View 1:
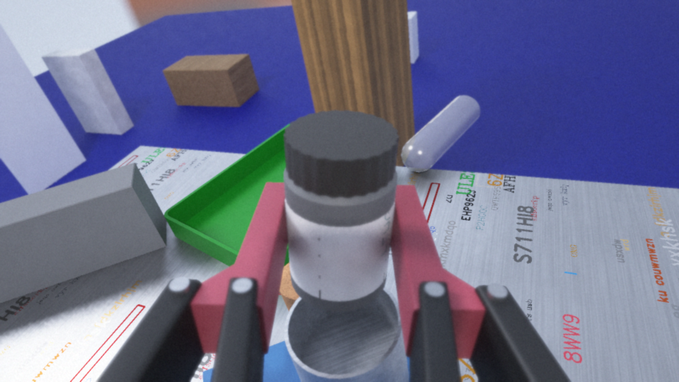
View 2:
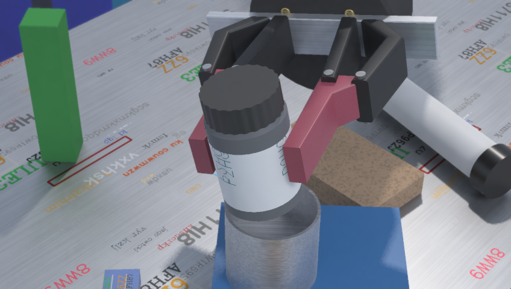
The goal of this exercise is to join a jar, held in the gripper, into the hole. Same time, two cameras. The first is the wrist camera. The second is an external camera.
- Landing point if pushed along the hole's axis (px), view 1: [343, 300]
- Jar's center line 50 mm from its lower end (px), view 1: [340, 163]
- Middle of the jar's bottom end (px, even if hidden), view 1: [338, 277]
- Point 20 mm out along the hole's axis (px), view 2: [273, 174]
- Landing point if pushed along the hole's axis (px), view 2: [264, 220]

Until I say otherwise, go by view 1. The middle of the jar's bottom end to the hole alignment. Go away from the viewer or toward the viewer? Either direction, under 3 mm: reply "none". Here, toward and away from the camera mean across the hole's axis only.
Toward

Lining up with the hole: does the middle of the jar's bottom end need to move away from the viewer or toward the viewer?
Toward
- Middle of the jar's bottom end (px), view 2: [264, 197]
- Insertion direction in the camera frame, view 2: [-0.01, 0.80, 0.60]
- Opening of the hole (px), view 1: [342, 321]
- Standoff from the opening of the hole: 13.6 mm
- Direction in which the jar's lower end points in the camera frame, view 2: [0.18, 0.79, 0.58]
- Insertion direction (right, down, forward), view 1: [0.16, 0.79, 0.59]
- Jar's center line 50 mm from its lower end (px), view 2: [243, 107]

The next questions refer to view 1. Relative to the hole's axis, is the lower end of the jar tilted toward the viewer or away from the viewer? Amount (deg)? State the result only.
Toward, 1 degree

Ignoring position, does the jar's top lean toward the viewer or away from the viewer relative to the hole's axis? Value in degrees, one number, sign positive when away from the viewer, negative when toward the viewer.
1
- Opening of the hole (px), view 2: [272, 207]
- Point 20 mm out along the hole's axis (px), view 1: [333, 287]

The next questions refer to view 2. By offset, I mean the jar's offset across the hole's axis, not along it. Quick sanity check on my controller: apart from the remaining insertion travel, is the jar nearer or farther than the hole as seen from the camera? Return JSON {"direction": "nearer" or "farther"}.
{"direction": "nearer"}

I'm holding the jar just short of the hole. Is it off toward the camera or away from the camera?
It's off toward the camera.
